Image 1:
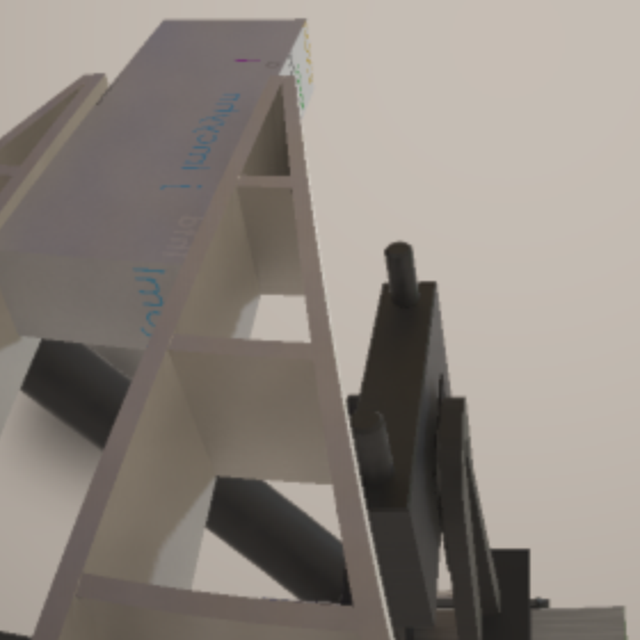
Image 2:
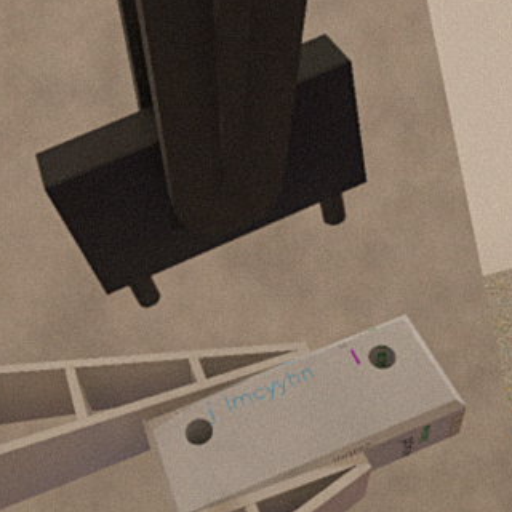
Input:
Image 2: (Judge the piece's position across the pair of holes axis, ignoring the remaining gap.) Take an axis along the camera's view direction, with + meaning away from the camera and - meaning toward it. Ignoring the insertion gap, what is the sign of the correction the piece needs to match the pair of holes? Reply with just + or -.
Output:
-

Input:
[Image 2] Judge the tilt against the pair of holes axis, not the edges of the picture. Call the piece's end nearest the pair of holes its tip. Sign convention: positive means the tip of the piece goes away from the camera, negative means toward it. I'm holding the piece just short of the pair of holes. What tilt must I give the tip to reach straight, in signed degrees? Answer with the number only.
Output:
2

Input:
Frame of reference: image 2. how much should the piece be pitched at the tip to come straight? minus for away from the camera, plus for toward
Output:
-2°

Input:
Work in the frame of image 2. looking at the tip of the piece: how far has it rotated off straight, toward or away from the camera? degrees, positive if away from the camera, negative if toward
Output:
-2°

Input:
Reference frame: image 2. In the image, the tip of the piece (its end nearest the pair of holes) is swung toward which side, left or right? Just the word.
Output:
right

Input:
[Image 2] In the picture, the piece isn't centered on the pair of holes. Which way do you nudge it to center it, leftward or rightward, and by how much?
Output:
Rightward, 6.1 mm

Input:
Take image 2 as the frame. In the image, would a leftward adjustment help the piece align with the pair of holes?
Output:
No
